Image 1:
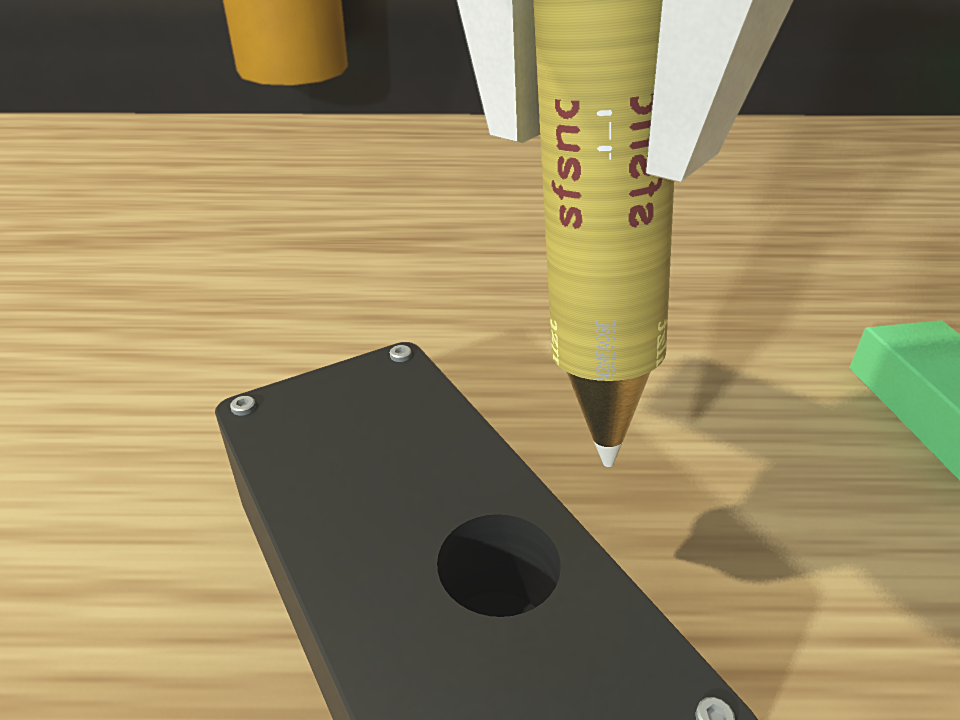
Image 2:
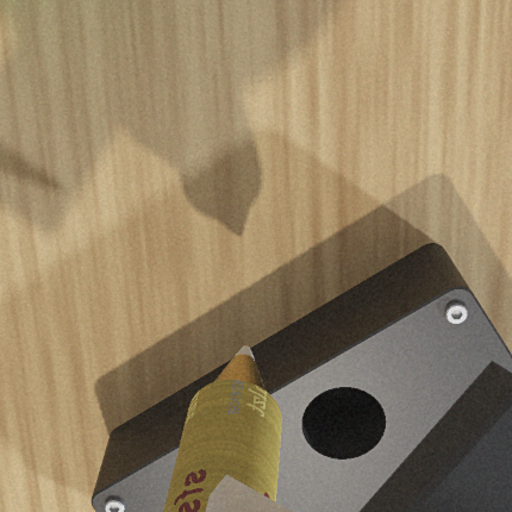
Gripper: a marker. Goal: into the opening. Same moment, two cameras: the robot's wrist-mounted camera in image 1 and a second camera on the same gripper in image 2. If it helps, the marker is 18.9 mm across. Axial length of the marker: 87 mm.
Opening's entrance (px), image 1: (498, 562)
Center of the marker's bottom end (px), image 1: (608, 463)
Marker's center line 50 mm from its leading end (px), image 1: (607, 204)
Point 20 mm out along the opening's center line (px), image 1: (501, 474)
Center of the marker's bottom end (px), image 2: (246, 349)
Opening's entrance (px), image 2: (343, 423)
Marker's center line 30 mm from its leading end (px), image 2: (232, 435)
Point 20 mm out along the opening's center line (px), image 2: (354, 476)
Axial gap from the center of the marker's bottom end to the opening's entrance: 0.3 mm
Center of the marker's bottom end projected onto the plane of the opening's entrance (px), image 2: (246, 348)
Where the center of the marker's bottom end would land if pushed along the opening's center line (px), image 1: (608, 464)
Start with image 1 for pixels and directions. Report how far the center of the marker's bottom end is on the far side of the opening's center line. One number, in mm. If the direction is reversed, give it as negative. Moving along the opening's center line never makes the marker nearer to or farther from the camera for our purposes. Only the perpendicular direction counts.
25.2
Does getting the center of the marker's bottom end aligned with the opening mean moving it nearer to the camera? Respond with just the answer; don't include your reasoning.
Yes
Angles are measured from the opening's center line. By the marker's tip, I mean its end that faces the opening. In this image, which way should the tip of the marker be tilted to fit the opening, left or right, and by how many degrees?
Left, 6 degrees
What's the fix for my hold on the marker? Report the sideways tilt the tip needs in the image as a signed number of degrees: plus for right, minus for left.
-6°
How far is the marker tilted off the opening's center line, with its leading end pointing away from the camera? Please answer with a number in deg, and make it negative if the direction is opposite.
-4
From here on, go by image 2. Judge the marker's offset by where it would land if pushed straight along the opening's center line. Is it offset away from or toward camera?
Toward
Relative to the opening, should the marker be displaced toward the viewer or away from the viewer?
Away from the viewer
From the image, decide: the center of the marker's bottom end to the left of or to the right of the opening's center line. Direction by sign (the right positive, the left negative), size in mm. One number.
-20.8
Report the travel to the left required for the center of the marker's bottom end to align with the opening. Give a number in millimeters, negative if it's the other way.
-20.8
